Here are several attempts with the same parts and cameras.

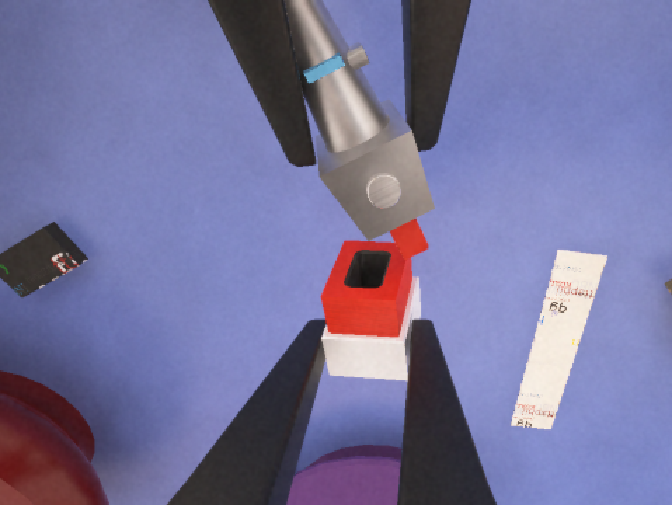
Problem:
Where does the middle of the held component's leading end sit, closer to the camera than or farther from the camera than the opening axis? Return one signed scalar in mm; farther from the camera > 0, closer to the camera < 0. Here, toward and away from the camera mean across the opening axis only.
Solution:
-2
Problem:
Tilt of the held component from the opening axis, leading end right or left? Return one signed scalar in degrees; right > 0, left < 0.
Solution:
21
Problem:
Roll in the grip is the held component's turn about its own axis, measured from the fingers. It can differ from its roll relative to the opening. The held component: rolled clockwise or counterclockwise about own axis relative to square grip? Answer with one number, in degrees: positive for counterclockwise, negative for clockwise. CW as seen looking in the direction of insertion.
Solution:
-1
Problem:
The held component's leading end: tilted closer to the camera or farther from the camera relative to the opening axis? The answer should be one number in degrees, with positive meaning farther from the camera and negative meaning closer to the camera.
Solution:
-6
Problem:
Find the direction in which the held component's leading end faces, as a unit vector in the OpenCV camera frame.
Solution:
[0.38, 0.70, 0.60]

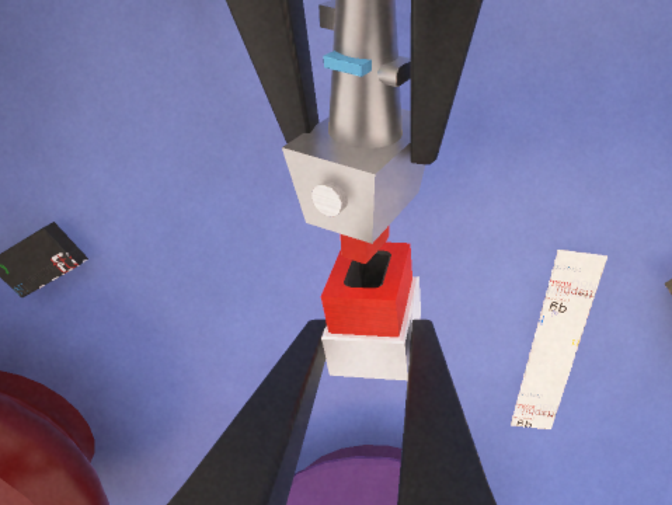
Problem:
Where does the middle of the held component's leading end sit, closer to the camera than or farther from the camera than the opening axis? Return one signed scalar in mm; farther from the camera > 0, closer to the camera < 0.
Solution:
-2
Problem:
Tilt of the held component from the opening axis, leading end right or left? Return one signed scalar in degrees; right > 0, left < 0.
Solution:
-6
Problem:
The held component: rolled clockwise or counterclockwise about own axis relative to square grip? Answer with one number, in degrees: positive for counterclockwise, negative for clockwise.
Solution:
-16
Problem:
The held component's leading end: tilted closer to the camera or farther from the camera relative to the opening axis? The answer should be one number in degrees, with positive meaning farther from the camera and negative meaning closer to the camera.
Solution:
2
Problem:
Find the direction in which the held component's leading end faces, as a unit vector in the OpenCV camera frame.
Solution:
[-0.10, 0.71, 0.70]

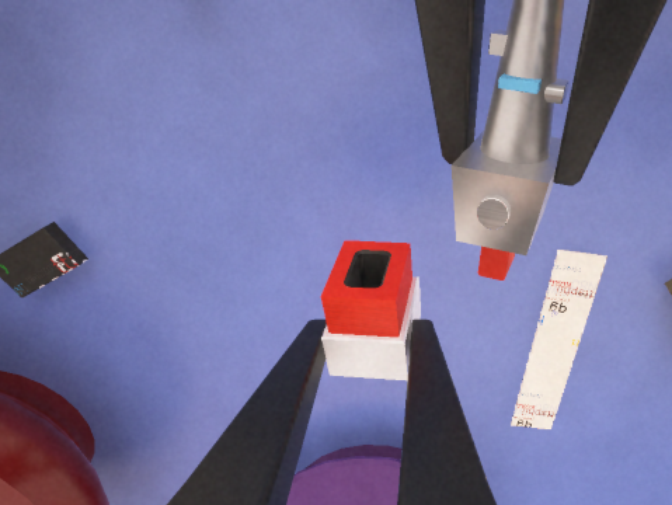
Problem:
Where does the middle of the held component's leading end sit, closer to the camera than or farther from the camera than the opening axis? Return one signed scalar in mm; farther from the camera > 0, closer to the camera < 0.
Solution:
-4
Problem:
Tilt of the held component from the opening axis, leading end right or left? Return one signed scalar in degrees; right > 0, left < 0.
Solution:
-5
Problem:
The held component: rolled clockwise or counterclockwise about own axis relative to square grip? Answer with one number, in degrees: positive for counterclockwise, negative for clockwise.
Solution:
0
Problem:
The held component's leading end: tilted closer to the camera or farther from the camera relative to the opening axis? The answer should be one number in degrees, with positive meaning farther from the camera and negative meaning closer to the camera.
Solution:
-6
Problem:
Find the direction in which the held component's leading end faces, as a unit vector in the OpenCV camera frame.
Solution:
[-0.07, 0.79, 0.61]

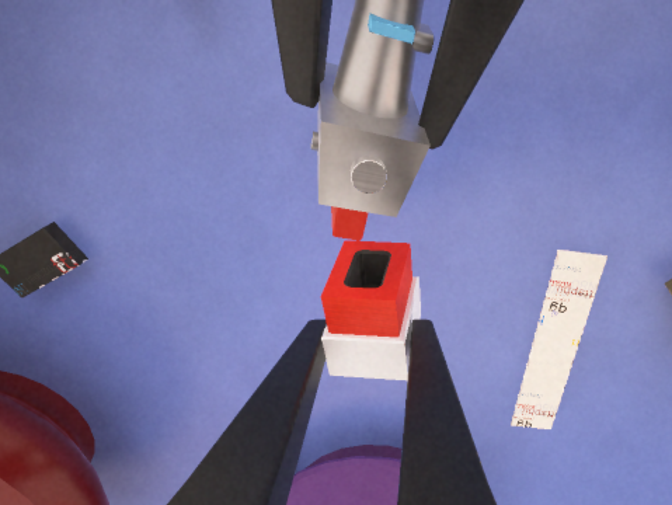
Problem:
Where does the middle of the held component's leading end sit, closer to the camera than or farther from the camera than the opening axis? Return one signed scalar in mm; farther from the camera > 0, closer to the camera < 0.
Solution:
-3
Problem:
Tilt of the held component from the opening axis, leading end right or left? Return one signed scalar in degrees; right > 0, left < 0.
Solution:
-17
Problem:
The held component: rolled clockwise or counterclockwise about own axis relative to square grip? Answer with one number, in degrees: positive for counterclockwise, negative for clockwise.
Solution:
16
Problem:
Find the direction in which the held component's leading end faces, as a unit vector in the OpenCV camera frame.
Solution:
[-0.29, 0.70, 0.65]

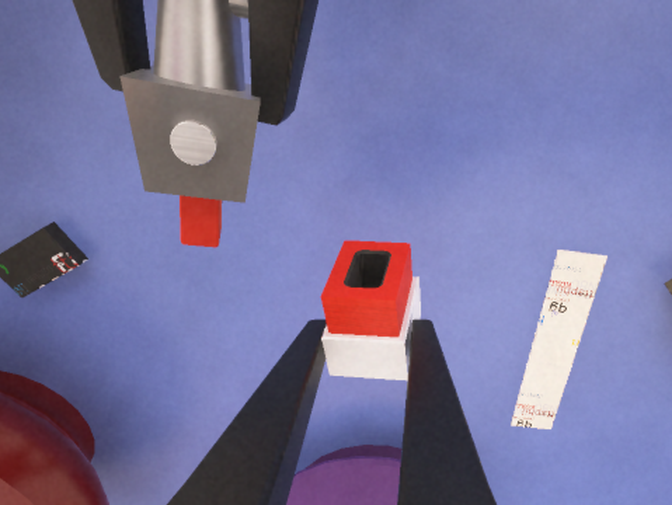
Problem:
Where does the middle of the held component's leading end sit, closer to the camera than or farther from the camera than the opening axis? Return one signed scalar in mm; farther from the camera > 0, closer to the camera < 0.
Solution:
-8
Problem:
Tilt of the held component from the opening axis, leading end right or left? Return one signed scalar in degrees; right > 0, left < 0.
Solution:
-17
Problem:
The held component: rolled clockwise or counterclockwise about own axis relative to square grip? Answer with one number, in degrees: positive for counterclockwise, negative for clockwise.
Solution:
22
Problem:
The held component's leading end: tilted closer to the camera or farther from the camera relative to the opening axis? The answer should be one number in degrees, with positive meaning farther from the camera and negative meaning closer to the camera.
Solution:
-12
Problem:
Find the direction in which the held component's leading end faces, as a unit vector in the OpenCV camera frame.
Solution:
[-0.20, 0.87, 0.45]

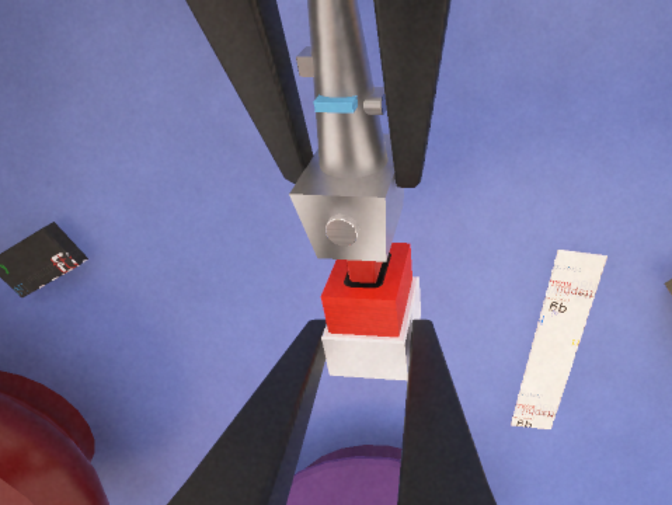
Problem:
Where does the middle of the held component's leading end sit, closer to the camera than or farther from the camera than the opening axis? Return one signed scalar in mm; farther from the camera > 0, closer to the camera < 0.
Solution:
0
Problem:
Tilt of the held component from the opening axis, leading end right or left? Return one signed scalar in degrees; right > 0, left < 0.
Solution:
0
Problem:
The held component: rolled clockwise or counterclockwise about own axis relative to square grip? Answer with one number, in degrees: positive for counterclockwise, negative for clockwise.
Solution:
0
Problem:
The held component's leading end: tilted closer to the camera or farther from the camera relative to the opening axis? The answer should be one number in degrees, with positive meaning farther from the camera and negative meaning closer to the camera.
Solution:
0
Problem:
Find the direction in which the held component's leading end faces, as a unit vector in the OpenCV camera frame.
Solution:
[0.01, 0.72, 0.69]

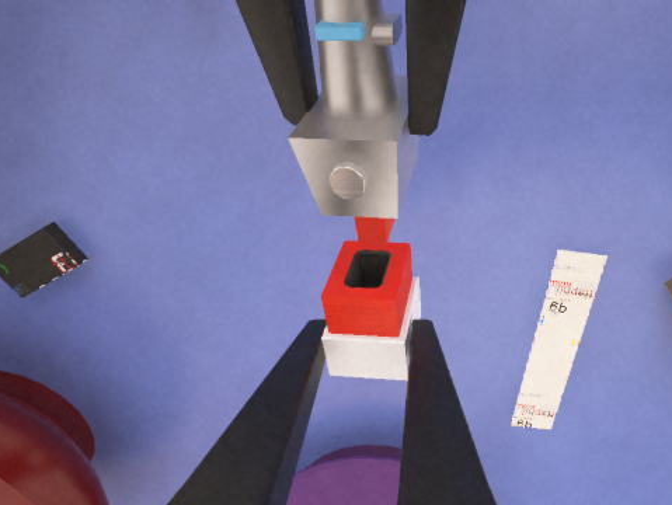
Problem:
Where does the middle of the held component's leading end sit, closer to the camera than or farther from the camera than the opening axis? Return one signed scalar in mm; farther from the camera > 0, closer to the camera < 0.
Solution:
-4
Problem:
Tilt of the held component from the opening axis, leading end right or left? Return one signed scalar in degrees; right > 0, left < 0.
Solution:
1
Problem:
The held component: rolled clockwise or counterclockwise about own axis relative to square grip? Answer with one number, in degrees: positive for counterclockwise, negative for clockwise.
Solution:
-1
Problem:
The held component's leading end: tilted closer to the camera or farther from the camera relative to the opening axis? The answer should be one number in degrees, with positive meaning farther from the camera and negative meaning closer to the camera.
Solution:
2
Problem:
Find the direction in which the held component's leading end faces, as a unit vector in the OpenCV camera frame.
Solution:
[0.03, 0.69, 0.72]

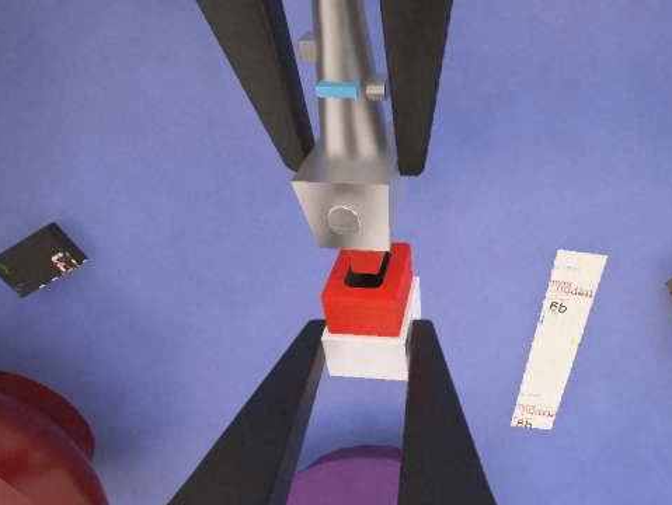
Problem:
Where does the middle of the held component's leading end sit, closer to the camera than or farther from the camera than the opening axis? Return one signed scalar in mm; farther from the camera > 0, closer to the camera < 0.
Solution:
0
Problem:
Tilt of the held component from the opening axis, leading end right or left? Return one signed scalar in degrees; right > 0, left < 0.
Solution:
0
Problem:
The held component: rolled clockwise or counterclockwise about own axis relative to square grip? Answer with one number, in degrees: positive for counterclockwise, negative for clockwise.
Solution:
0
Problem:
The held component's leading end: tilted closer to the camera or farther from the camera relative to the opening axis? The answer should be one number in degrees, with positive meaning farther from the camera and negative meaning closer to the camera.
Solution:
0
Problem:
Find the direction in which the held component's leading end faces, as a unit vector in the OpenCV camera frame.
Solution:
[0.01, 0.72, 0.69]
